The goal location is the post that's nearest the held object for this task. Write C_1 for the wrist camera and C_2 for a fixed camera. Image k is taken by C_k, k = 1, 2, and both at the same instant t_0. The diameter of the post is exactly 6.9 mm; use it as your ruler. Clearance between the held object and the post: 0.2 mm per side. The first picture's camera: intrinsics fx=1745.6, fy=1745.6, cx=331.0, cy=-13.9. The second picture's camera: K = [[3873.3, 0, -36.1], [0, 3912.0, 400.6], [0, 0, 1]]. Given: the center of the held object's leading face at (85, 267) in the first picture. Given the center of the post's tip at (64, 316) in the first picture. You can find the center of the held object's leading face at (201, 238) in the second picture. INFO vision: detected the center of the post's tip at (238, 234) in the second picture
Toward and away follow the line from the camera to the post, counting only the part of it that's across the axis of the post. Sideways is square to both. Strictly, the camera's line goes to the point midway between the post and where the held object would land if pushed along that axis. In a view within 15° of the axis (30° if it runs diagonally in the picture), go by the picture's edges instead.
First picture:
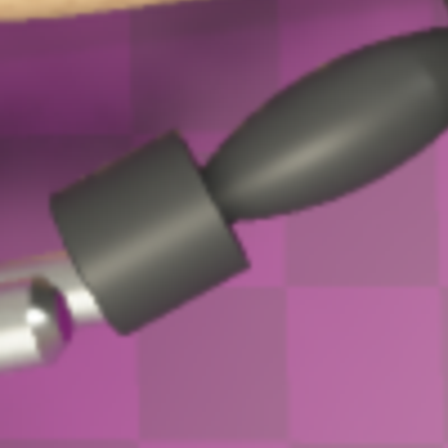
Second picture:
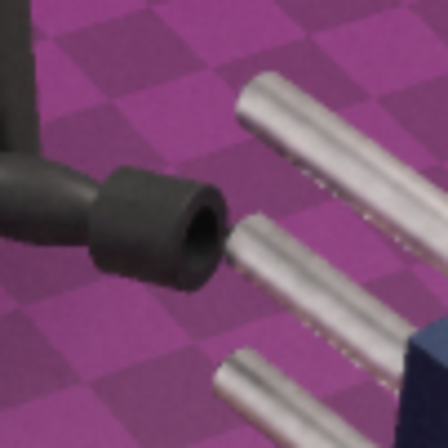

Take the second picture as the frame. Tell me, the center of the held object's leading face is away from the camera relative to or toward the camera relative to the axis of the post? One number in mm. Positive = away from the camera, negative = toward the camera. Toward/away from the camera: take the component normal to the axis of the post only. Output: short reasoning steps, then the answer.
The second picture: leading end at (201, 238), post at (238, 234)
The first picture: leading end at (85, 267), post at (64, 316)
Let g be the gap along the axis, d the offset away from the second picture's camera, and s the offset downward in the second picture
s ≈ 2.8 mm
In the second picture it looks 2.9 mm out along the axis: 0.83 g - 0.55 d = 2.9
In the first picture it looks 2.1 mm out along the axis: 0.94 g + 0.27 d + 0.19 s = 2.1
Solving: g = 2.2 mm, d = -1.9 mm
Answer: -1.9
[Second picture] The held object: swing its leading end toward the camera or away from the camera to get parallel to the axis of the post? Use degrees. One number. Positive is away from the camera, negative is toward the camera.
-3
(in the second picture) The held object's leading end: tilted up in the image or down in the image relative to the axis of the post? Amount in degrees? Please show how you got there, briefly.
Leading end at (201, 238)
20 mm back along its center line: (50, 204)
If it were straight, that would be at (84, 149)
The difference has a component of 64.3 px down in the image
At about 8.92 px/mm, that's 64.3 / 8.92 = 7.2 mm
Its rear end leans asin(7.2 / 20) = 21° that way, so its leading end points up in the image
Answer: up, 21 degrees
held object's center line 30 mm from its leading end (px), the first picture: (430, 77)
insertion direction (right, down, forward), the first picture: [-0.97, 0.20, 0.15]
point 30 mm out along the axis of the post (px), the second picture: (63, 102)
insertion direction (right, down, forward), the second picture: [0.63, 0.52, -0.58]
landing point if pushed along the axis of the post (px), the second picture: (215, 248)
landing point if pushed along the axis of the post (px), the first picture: (57, 272)
